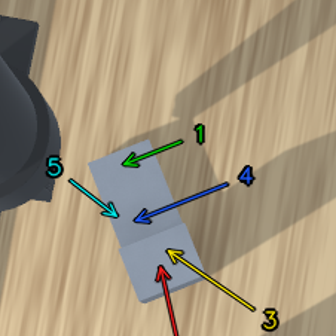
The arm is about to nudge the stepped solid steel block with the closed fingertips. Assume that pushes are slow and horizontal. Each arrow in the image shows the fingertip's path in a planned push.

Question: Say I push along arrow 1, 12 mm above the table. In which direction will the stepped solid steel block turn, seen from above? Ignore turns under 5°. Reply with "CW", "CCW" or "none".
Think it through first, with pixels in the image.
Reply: The push goes from (181, 141) to (124, 164).
In the image, it goes mostly left.
The center of mass is at (154, 241).
The push's line passes above the center of mass.
Pushing left, above the center of mass, turns it counterclockwise.
Answer: CCW
